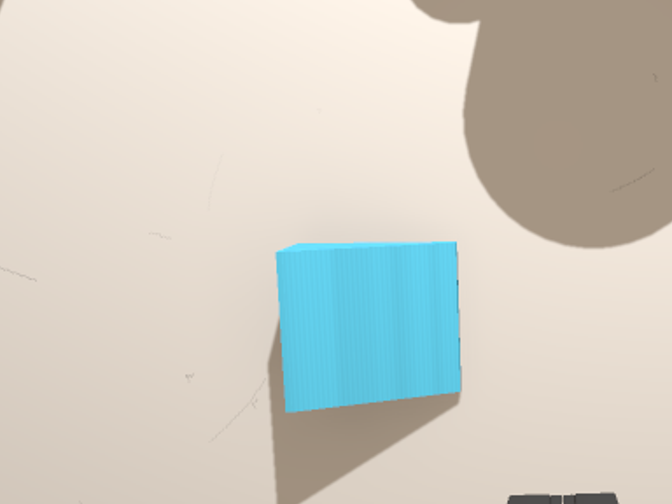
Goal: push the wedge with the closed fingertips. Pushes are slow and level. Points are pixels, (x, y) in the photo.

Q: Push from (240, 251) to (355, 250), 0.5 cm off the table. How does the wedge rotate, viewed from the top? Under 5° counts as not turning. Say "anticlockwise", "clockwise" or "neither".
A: clockwise
